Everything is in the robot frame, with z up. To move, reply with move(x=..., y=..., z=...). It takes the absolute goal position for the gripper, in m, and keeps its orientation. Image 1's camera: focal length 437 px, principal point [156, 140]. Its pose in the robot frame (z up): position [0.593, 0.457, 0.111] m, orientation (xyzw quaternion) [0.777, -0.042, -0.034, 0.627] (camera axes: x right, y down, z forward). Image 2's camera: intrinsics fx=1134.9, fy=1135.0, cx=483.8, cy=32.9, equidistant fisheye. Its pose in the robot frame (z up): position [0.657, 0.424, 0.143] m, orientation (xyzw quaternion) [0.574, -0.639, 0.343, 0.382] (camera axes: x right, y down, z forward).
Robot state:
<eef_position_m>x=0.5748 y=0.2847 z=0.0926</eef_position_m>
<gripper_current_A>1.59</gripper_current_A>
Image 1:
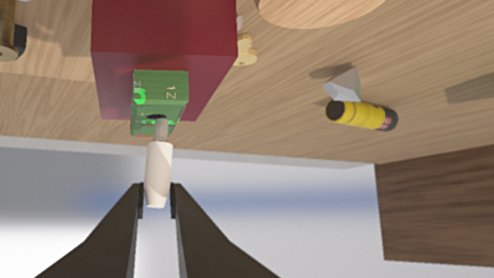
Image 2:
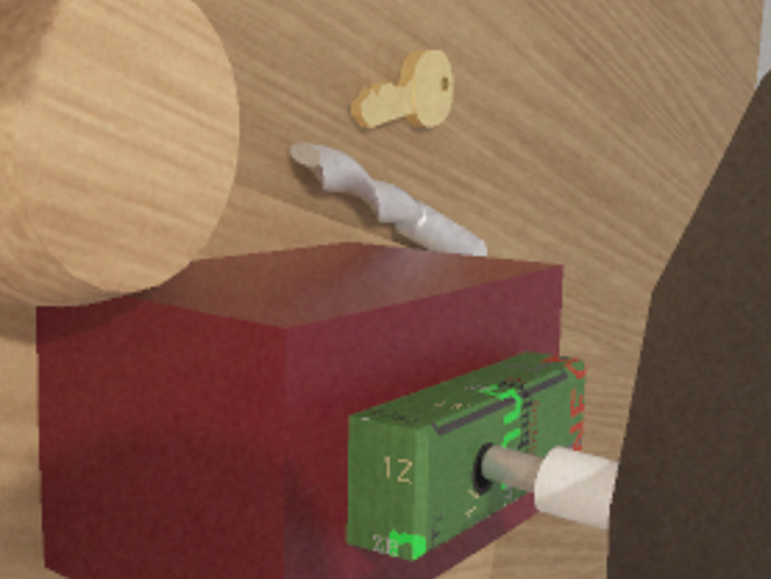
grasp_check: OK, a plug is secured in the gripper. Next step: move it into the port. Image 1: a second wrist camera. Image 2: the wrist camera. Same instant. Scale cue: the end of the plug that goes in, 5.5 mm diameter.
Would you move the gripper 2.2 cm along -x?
move(x=0.5528, y=0.2847, z=0.0926)

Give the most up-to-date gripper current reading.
1.59 A
